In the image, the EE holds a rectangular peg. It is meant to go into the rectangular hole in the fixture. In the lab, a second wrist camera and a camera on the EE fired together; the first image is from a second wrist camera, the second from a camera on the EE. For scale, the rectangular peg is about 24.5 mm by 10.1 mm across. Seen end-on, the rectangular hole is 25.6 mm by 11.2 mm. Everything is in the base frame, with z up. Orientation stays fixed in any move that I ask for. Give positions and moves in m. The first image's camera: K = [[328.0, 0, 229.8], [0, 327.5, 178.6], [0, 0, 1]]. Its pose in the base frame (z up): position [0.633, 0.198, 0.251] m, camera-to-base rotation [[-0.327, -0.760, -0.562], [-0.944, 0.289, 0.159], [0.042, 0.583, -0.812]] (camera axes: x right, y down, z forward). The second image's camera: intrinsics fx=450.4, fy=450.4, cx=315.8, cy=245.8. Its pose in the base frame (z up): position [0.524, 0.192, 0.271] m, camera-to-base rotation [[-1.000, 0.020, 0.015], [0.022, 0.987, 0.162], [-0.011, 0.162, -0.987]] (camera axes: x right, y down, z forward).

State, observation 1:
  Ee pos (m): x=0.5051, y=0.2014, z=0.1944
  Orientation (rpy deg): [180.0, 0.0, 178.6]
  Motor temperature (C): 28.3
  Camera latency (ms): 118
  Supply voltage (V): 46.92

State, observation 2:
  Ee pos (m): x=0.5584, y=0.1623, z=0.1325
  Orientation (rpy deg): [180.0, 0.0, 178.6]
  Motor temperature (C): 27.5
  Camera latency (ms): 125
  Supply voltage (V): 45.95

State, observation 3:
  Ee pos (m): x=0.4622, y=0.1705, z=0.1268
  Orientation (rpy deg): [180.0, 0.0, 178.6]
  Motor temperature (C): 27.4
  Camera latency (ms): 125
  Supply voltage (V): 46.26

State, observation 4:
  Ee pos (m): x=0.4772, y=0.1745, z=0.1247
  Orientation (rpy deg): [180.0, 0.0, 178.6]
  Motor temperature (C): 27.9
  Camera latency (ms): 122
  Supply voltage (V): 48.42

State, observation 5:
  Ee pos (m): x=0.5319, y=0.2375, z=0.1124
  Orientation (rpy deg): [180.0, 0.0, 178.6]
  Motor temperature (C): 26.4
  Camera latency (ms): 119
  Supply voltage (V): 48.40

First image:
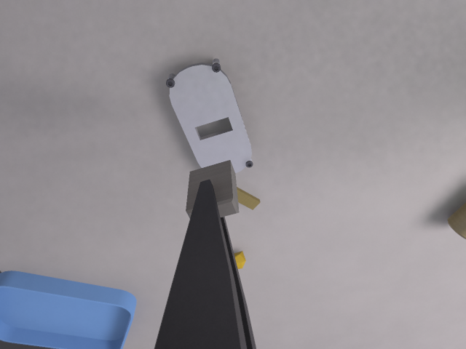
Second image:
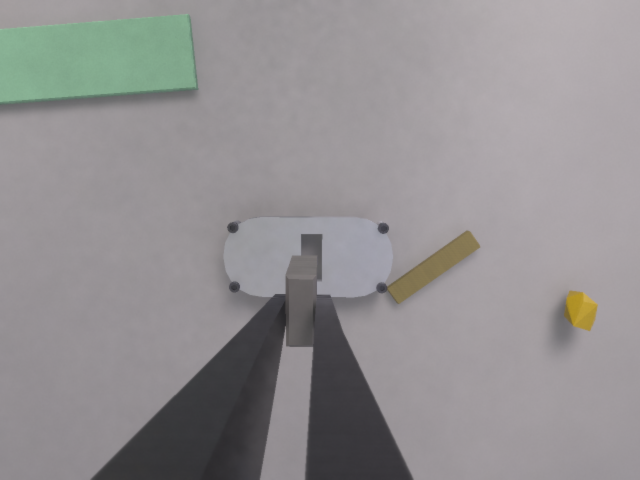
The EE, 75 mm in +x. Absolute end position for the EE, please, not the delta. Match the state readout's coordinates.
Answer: x=0.6069, y=0.2375, z=0.1124
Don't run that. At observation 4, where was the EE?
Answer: x=0.4772, y=0.1745, z=0.1247
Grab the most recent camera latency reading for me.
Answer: 119 ms
